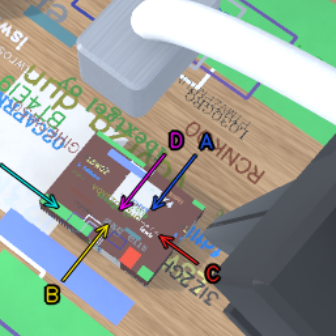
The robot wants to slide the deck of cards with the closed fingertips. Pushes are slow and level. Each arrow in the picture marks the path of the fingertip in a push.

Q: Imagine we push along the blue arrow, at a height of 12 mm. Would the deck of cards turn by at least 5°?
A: Yes.
